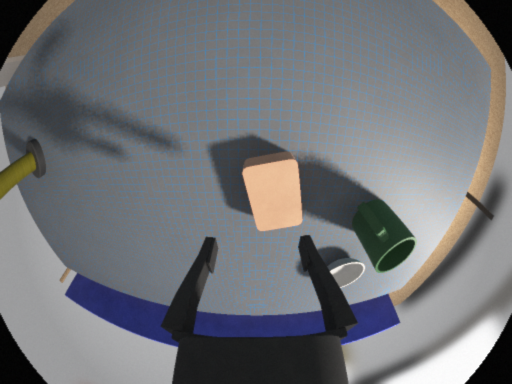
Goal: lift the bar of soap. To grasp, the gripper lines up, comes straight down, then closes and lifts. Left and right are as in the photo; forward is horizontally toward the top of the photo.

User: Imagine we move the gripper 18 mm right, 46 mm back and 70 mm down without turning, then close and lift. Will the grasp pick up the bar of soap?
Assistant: No.
